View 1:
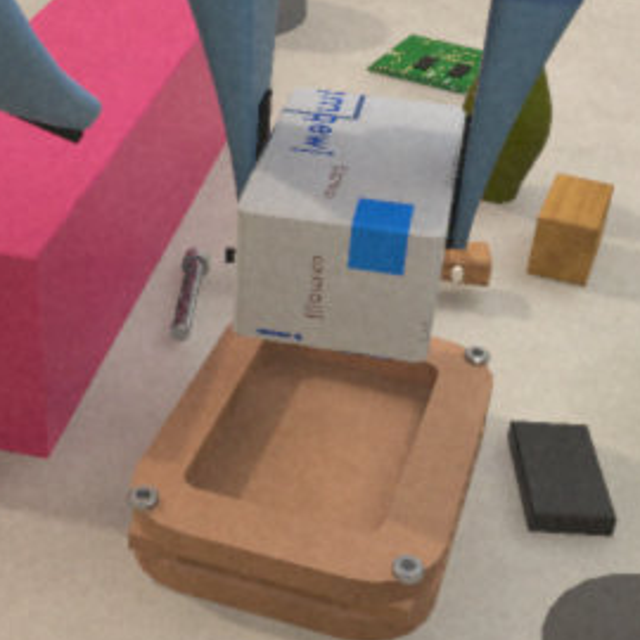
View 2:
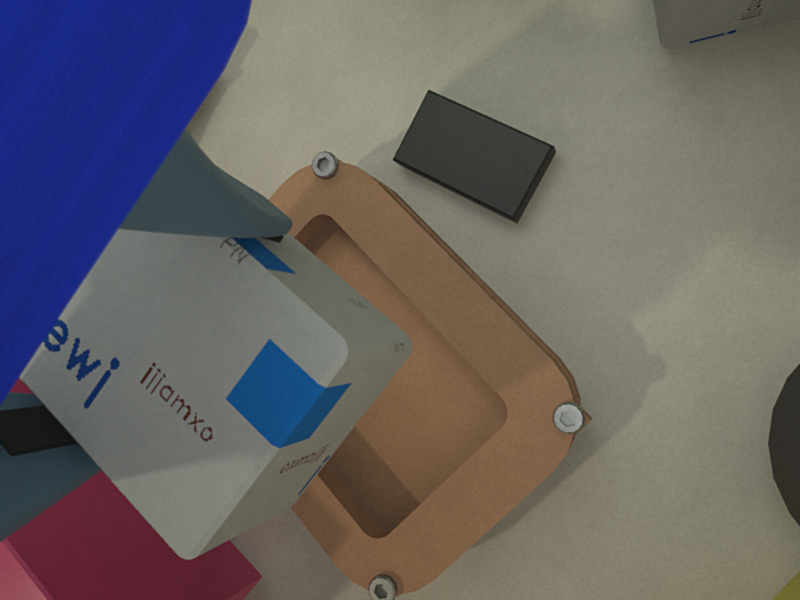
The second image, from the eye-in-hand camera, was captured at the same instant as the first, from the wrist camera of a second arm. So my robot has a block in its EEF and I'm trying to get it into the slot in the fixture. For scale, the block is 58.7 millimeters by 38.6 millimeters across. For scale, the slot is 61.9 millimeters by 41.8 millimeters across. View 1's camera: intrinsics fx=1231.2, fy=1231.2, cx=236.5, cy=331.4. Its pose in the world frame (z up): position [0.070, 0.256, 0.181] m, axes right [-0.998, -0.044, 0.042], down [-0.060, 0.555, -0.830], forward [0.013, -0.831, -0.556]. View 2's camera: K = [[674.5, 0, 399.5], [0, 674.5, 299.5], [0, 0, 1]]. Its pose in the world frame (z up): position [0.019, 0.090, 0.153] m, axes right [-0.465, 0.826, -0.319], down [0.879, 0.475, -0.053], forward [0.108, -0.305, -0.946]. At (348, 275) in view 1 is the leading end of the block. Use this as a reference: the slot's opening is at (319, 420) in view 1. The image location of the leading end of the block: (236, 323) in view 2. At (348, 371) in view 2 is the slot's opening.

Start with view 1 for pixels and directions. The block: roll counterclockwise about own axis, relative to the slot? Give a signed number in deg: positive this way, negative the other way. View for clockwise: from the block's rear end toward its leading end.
6.6
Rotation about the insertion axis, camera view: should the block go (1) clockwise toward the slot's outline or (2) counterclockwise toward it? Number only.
1
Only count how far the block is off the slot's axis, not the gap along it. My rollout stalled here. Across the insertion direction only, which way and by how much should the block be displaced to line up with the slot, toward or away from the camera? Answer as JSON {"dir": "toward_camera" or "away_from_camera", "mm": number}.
{"dir": "toward_camera", "mm": 13.7}
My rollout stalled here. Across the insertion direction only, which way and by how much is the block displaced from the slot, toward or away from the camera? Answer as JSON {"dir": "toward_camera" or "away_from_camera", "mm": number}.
{"dir": "away_from_camera", "mm": 13.7}
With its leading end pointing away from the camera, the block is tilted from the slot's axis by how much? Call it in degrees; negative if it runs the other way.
0.4
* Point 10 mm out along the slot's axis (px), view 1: (323, 383)
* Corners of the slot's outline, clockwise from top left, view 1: (271, 327), (441, 365), (379, 537), (178, 483)
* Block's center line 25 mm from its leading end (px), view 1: (358, 170)
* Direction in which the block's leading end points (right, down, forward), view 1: [-0.03, 0.83, 0.56]
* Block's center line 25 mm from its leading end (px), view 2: (144, 321)
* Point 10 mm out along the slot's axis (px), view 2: (328, 374)
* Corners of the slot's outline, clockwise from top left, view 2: (322, 206), (516, 413), (375, 546), (205, 336)
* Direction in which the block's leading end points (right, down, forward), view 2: [0.32, 0.04, 0.95]
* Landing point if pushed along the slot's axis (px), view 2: (307, 326)
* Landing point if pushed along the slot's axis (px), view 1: (336, 385)
